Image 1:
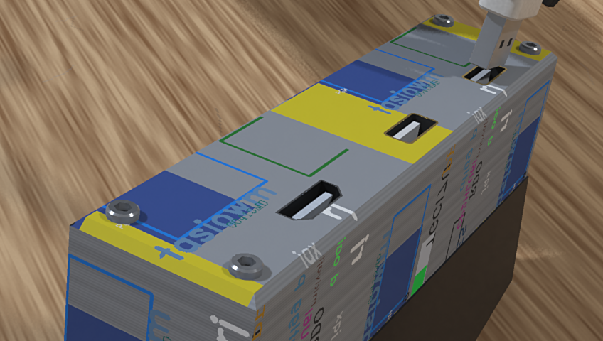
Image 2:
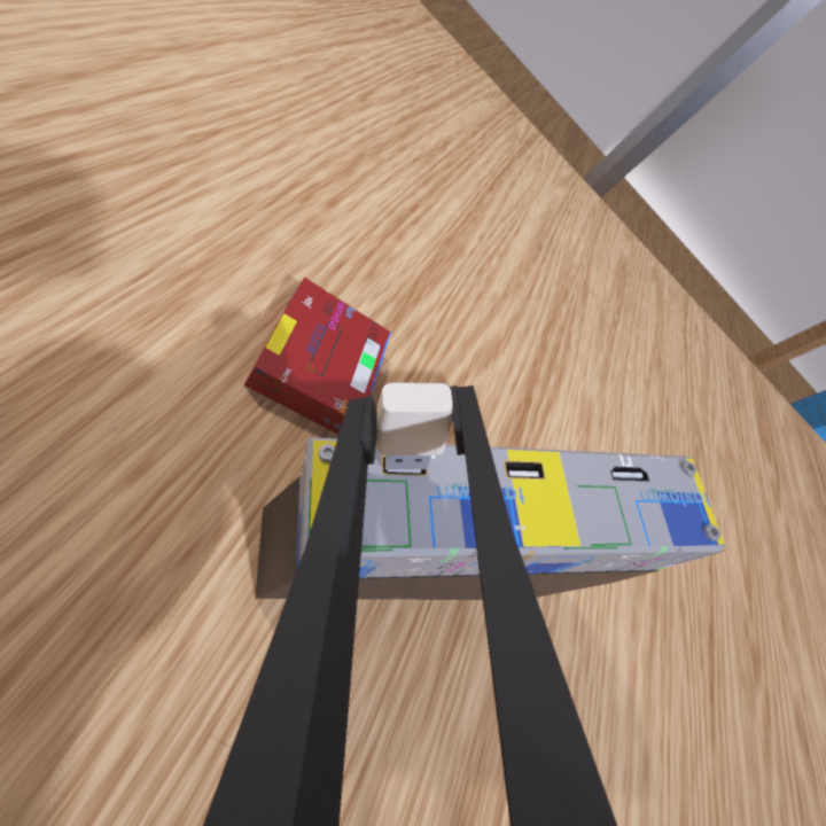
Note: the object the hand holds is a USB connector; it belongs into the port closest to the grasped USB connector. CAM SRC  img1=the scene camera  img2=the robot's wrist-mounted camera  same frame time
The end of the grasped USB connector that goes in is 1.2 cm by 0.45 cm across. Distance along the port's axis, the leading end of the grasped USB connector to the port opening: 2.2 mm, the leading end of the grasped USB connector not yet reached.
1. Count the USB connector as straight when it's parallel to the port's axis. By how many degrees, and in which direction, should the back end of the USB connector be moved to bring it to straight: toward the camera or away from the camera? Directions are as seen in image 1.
8°, toward the camera

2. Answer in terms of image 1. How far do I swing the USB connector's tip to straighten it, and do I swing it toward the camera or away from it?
8°, away from the camera

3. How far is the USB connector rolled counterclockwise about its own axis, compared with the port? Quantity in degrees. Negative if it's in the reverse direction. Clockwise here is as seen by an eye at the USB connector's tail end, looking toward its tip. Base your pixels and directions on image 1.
-1

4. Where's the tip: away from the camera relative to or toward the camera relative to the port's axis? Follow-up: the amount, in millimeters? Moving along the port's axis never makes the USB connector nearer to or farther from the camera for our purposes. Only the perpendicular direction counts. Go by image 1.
0.0 mm

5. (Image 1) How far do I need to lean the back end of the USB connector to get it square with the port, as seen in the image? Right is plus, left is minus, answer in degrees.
-8°
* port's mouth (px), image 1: (484, 73)
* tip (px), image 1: (486, 63)
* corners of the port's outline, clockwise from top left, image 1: (462, 77), (484, 61), (506, 68), (485, 85)
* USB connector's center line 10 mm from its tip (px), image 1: (503, 20)
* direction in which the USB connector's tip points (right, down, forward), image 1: [-0.30, 0.88, 0.36]
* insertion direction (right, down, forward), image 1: [-0.14, 0.88, 0.46]
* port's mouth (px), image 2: (404, 465)
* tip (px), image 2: (406, 462)
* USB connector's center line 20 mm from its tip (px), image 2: (412, 425)
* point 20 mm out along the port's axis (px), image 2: (424, 435)
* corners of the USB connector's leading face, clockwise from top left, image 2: (385, 456), (427, 455), (428, 469), (385, 470)
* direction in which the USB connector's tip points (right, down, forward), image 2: [-0.09, 0.56, 0.83]
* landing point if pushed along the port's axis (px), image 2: (404, 465)
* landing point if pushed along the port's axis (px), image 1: (484, 73)
